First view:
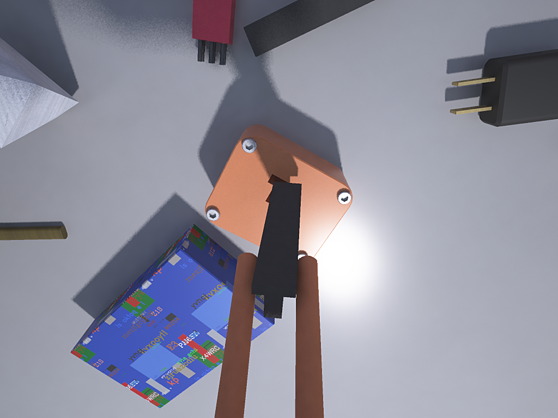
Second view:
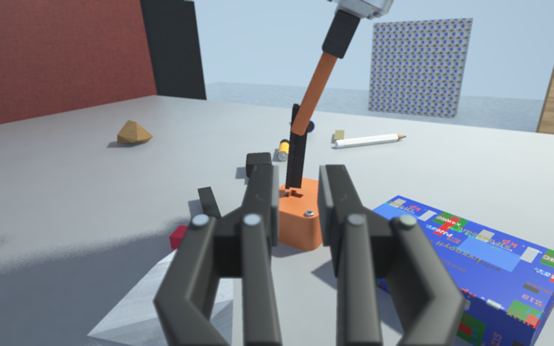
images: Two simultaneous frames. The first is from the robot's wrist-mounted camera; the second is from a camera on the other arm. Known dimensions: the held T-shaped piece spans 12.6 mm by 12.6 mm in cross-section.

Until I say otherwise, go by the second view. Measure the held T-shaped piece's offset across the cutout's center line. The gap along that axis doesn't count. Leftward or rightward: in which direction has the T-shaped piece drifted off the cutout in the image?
Leftward
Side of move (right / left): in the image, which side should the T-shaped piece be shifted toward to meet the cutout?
Right
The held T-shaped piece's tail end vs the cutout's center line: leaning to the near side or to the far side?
near side
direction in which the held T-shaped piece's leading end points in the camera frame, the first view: [0.08, -0.51, 0.85]
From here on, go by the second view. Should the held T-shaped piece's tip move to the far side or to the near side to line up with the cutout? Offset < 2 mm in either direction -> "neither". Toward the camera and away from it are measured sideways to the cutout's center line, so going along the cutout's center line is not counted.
near side
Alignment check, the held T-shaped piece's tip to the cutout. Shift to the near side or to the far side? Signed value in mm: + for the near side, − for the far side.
4
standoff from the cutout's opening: 5 mm
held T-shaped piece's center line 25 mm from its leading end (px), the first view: (283, 225)
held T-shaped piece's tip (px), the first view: (286, 194)
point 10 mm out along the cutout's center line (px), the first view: (277, 200)
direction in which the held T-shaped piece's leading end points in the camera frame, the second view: [-0.08, 0.89, 0.45]
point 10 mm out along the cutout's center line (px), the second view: (294, 183)
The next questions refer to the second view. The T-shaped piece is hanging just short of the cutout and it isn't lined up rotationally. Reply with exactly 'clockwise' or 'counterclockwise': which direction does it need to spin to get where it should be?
clockwise
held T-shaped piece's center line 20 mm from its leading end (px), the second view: (295, 164)
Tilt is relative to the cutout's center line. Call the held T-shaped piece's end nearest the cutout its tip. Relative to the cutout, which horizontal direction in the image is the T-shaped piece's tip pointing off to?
Left
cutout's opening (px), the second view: (294, 194)
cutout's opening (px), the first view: (278, 192)
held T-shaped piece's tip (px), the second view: (293, 186)
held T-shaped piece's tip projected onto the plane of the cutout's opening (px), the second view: (293, 192)
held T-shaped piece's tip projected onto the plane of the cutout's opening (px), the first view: (286, 190)
